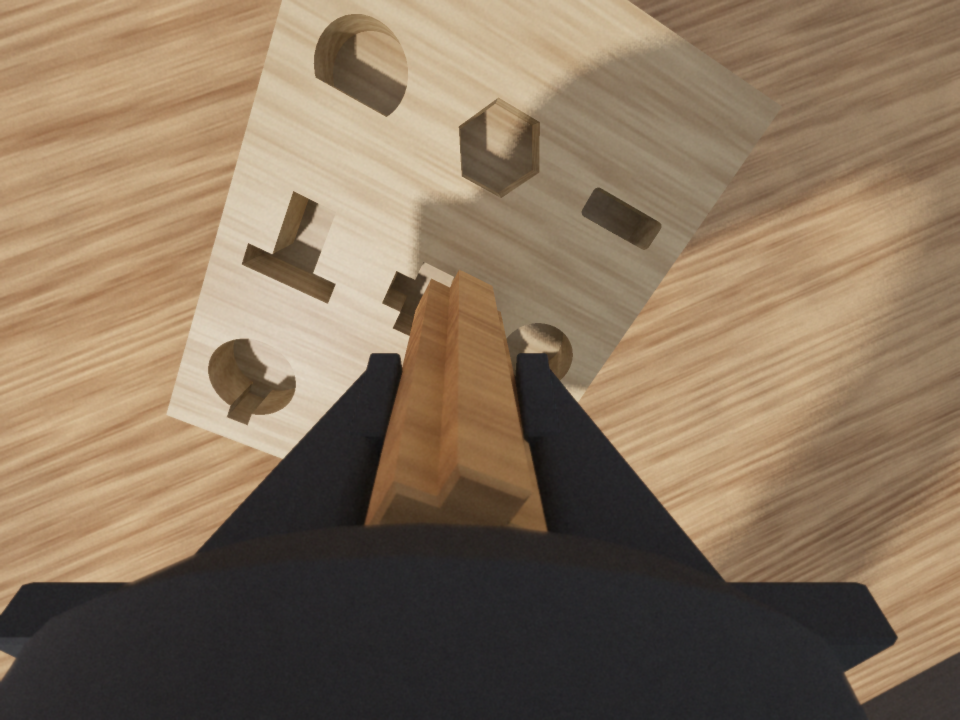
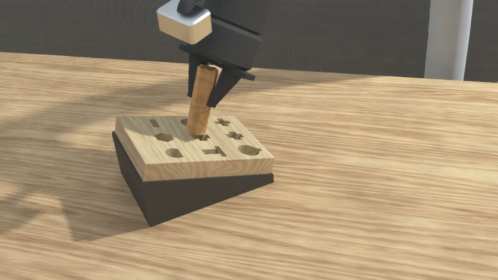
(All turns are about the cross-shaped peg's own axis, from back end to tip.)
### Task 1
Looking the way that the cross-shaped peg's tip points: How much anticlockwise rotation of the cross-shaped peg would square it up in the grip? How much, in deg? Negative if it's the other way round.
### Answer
+28
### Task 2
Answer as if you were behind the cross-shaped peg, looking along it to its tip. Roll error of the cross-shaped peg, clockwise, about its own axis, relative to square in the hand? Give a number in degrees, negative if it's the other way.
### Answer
+28
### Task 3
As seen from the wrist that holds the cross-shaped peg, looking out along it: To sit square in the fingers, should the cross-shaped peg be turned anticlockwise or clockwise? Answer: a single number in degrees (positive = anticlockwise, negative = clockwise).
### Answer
+28
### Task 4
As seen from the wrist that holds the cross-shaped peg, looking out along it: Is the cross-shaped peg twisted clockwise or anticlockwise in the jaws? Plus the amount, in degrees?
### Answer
28° clockwise
